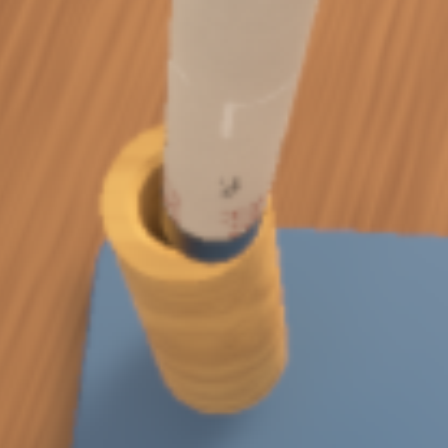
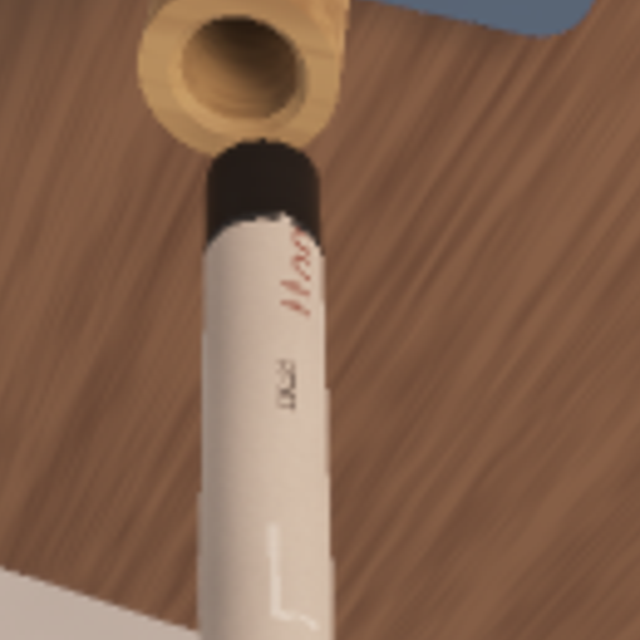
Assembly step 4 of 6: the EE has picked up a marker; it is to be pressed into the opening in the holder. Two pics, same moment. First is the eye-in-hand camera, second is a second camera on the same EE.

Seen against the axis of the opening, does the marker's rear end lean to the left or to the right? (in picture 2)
right

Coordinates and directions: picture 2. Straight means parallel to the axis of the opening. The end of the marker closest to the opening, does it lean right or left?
It leans left.

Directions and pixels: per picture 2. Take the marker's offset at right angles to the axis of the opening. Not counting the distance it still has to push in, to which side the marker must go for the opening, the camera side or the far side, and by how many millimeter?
To the camera side, 4.7 mm.

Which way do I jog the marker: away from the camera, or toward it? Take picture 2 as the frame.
toward

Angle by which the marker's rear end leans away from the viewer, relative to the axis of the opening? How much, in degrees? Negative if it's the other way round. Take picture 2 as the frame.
+3.1
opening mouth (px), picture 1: (186, 199)
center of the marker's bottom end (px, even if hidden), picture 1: (211, 216)
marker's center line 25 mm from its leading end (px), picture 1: (221, 149)
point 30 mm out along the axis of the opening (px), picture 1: (162, 102)
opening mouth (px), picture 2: (238, 77)
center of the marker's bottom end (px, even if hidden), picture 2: (262, 177)
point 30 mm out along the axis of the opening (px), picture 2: (203, 285)
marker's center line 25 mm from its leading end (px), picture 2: (264, 371)
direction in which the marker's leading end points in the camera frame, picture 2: [-0.03, -0.87, 0.49]
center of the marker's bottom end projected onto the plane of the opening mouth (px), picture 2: (270, 125)
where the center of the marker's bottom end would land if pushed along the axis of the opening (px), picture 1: (216, 239)

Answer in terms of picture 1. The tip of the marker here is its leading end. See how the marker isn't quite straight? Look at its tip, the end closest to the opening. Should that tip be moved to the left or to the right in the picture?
Right

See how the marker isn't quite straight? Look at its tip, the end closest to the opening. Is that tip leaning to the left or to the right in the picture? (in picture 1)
Left
